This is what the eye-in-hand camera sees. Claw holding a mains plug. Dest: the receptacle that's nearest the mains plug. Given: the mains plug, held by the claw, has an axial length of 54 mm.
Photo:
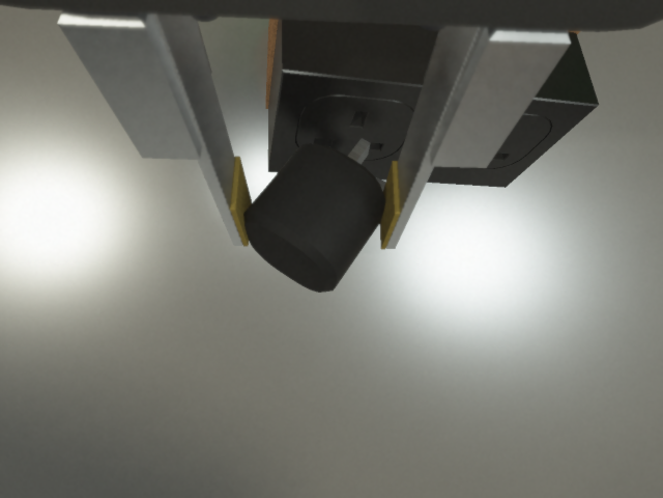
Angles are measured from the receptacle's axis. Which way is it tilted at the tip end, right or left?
right

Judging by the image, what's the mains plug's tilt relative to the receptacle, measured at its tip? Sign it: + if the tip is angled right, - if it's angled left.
35°

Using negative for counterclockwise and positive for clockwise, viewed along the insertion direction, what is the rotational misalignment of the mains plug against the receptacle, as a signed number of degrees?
-9°

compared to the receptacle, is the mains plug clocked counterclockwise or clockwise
counterclockwise

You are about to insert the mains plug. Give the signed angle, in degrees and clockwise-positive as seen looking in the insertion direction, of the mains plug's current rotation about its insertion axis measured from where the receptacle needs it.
-9°

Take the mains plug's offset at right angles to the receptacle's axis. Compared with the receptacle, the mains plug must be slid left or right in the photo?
Left

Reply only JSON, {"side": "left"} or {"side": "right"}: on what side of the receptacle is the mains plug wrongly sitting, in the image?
{"side": "right"}

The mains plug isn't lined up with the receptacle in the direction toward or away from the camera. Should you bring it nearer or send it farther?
Nearer

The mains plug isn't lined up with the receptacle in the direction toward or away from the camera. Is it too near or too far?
Too far

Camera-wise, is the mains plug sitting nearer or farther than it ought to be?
farther

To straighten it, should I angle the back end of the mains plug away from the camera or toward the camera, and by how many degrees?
Away from the camera, 8 degrees

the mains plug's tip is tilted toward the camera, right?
no

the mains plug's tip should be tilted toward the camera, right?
yes
